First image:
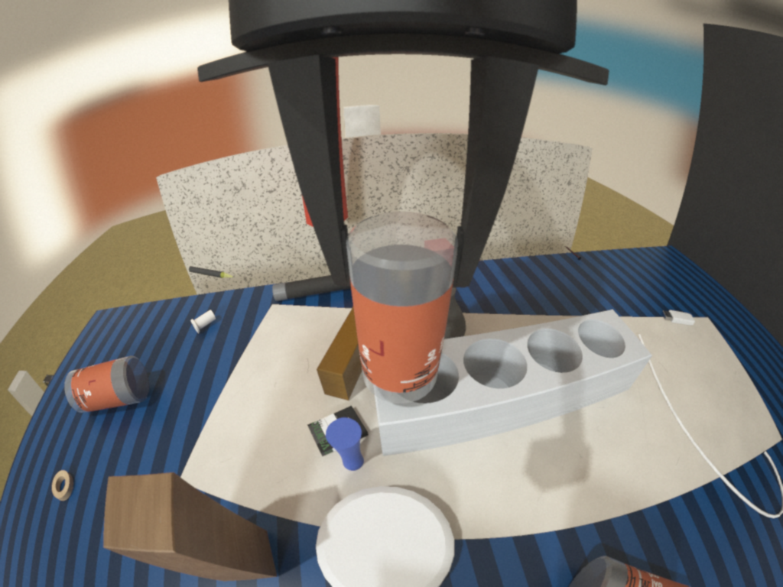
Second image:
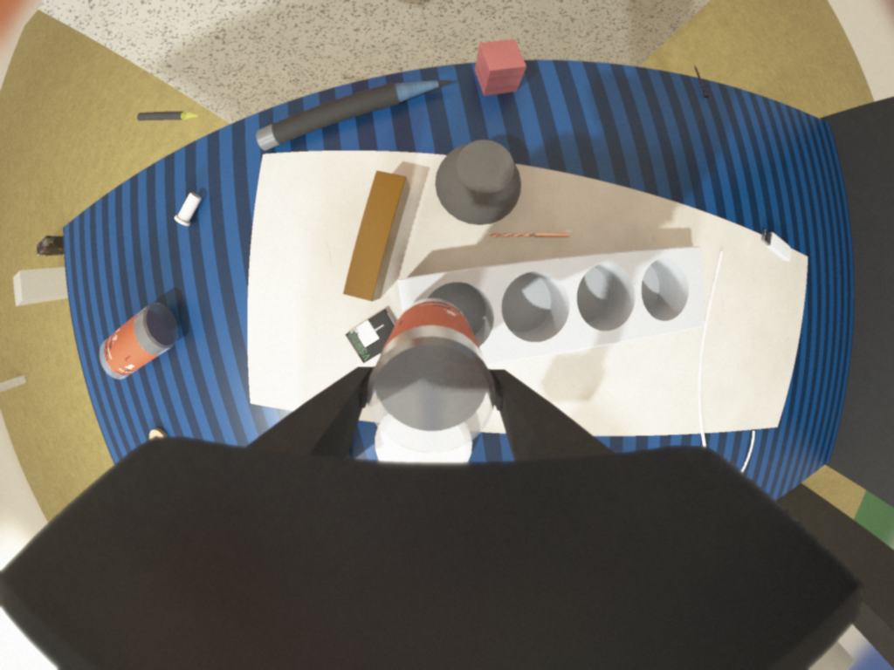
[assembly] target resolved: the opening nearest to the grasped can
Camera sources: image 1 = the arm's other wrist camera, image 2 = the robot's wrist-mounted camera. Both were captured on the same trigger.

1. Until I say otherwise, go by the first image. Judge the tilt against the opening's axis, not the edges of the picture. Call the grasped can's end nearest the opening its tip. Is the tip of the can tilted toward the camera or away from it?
away
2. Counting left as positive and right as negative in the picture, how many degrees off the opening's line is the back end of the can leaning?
-2°
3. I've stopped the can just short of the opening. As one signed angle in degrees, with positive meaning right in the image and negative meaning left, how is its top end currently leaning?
2°
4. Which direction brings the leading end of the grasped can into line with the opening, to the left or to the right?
right
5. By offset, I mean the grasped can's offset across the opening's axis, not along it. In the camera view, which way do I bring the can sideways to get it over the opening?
To the right
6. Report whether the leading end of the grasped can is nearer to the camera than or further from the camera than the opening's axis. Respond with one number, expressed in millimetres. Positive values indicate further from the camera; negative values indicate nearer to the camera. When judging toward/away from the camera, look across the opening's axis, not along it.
-8
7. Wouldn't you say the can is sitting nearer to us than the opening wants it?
Yes
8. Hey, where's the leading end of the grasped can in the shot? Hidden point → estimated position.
x=400, y=373
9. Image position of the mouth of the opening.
x=424, y=374
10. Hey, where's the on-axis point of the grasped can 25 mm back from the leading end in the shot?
x=400, y=344
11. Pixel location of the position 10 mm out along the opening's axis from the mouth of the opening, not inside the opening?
x=424, y=363
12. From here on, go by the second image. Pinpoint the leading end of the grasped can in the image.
x=432, y=334
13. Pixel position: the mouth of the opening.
x=457, y=318
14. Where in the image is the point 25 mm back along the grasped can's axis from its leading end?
x=432, y=347
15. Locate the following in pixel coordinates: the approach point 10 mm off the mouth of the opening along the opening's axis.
x=458, y=320
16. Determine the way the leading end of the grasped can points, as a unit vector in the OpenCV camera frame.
[-0.04, -0.24, 0.97]
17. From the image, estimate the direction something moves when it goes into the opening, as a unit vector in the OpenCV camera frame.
[-0.01, -0.17, 0.99]
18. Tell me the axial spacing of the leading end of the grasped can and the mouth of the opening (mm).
11
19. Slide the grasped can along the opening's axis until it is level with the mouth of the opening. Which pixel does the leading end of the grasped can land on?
x=432, y=331
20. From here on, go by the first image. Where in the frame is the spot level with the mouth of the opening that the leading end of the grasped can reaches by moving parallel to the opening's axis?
x=400, y=384
